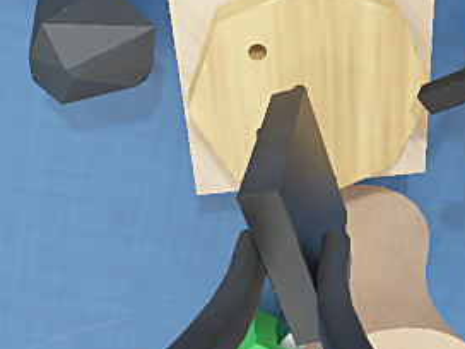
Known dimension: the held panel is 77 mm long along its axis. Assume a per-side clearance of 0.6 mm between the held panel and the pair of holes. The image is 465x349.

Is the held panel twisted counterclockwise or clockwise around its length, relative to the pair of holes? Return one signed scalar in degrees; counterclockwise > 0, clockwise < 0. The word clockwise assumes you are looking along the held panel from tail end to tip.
+15

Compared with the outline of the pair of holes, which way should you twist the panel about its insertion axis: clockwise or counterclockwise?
Twist it clockwise.

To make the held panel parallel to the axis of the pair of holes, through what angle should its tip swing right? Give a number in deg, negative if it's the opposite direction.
-11

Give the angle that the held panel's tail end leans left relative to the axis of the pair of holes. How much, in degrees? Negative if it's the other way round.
+11

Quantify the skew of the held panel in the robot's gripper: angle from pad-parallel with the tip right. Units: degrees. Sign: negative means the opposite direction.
0

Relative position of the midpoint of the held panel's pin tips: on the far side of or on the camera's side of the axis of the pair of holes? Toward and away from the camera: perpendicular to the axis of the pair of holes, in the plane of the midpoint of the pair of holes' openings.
far side

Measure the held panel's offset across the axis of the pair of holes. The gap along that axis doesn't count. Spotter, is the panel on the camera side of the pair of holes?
No

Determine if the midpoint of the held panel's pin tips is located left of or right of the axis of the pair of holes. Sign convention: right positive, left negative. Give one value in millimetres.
+15.3

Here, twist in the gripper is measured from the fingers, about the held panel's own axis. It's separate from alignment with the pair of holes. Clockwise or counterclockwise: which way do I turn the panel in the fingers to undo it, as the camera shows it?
clockwise

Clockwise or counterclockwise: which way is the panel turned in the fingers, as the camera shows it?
counterclockwise

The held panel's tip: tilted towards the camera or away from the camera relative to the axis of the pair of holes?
away

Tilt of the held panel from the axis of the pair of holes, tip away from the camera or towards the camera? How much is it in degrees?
8 degrees away

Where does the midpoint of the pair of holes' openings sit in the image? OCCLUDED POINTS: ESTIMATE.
(261, 94)

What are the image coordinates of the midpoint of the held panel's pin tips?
(315, 136)

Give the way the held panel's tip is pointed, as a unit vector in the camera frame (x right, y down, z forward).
[0.01, -0.48, 0.88]

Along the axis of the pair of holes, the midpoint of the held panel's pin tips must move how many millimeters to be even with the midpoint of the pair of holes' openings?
28.7 mm

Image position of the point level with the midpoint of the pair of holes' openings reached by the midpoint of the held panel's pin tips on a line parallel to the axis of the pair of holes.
(305, 94)
